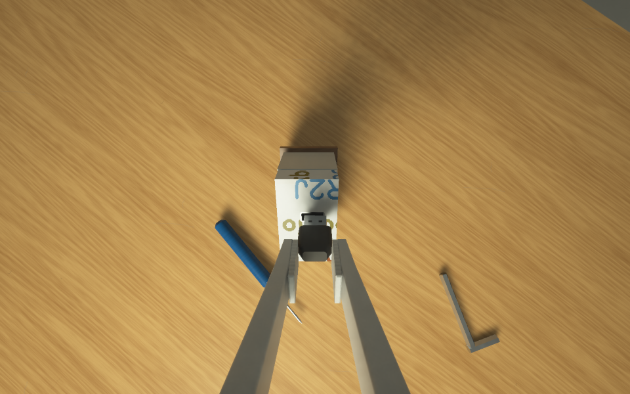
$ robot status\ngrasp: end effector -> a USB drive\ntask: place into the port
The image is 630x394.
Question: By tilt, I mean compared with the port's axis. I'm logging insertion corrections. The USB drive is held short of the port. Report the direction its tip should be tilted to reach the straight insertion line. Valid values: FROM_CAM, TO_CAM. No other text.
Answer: FROM_CAM
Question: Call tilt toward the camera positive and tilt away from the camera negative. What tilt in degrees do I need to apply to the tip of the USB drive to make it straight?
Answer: -3°
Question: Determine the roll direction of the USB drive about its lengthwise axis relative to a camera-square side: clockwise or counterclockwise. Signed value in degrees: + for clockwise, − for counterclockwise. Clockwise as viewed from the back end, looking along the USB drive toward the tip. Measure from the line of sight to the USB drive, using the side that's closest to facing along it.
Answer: -1
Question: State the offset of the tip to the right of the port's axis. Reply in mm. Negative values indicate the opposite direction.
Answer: 1.8
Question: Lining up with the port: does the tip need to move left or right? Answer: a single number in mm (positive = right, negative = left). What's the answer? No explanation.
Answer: -1.8
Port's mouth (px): (312, 216)
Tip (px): (315, 218)
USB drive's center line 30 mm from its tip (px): (314, 256)
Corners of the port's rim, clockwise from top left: (301, 213), (323, 213), (323, 220), (301, 220)
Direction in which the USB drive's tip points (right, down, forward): [0.01, -0.49, 0.87]
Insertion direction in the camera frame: [0.00, -0.44, 0.90]
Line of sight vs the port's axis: 30°
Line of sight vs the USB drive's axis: 34°
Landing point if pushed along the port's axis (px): (315, 216)
